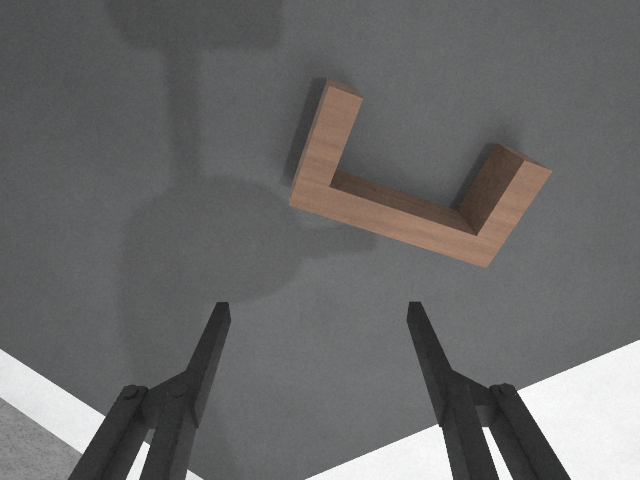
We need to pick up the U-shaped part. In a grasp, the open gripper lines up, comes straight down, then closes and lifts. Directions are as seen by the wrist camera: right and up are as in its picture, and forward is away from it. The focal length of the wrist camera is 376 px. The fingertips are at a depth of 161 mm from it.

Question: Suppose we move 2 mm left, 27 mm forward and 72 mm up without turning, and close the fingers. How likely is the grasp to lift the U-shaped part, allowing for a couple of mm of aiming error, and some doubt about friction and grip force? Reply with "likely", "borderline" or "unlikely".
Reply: likely

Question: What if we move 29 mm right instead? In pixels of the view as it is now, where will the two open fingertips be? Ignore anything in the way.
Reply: [298, 311] and [476, 311]

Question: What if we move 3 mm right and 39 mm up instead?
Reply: [236, 221] and [414, 221]

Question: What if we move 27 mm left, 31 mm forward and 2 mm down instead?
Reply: [191, 303] and [340, 303]

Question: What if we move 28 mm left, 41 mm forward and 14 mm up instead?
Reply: [195, 271] and [337, 271]

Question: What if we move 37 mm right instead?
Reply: [315, 312] and [493, 311]

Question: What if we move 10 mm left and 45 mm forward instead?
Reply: [231, 296] and [370, 296]

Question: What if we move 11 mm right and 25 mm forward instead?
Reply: [265, 302] and [418, 301]

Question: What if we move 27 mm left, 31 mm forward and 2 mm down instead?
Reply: [190, 304] and [340, 304]
